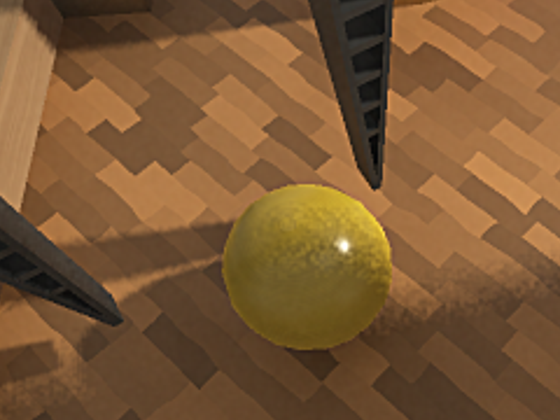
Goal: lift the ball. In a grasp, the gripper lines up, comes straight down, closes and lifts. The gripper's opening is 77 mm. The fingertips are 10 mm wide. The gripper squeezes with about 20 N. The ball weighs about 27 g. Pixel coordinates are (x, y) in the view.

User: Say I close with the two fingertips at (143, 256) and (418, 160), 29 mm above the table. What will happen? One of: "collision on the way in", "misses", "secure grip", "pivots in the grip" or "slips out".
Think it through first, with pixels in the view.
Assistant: Way in: clear.
The fingers overlap it by 12 mm from their tips.
They meet a corner or a slope.
That's too steep for friction to hold.
Answer: slips out
